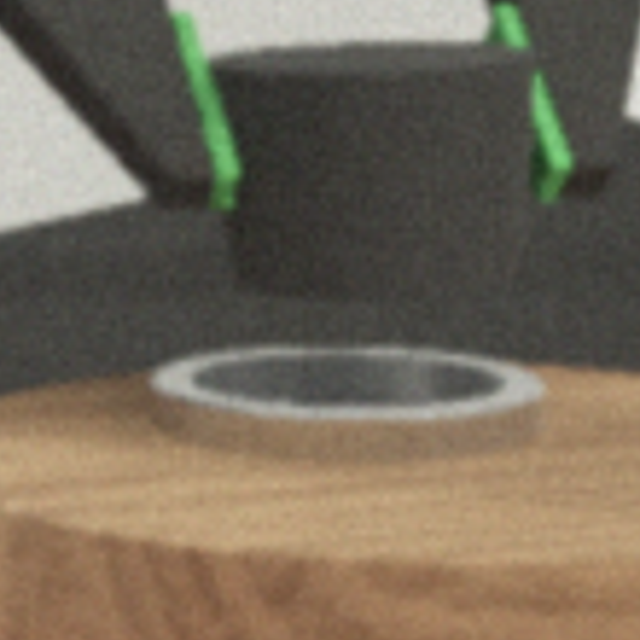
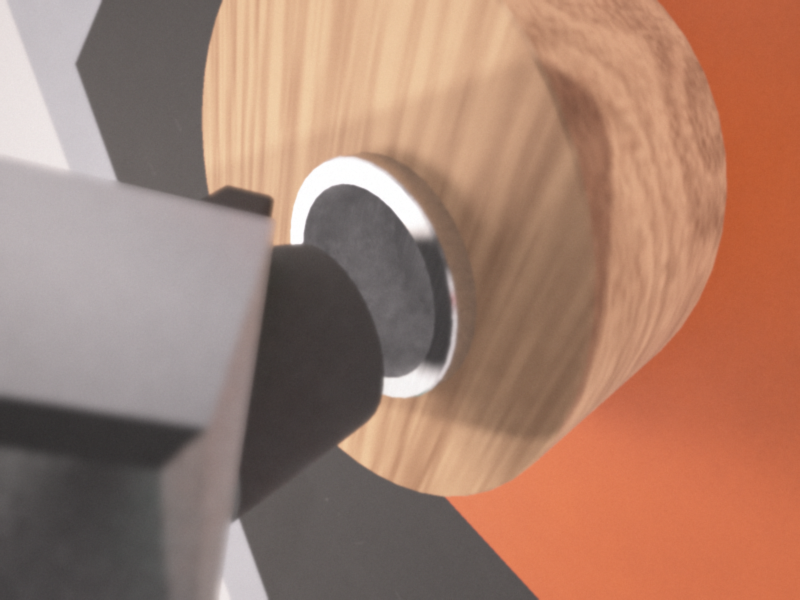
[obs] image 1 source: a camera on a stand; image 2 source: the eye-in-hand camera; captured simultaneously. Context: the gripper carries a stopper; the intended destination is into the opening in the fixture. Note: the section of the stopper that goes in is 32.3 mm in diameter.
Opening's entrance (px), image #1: (347, 379)
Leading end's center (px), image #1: (373, 277)
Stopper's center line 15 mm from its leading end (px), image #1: (371, 133)
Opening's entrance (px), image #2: (360, 284)
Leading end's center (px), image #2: (318, 337)
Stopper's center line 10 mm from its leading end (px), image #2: (260, 360)
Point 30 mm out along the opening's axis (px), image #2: (178, 354)
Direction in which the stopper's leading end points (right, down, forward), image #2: [0.71, -0.28, 0.64]
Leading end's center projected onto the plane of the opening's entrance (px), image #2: (368, 316)
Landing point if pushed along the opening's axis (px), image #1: (371, 371)

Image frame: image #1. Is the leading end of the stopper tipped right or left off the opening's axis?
Right

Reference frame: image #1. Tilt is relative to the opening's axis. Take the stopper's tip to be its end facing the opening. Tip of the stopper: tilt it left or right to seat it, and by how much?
Left by 2°

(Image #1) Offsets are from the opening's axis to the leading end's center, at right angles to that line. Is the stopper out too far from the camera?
Yes

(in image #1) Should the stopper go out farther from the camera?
No

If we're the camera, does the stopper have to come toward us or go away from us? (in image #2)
toward us

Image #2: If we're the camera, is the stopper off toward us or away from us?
away from us
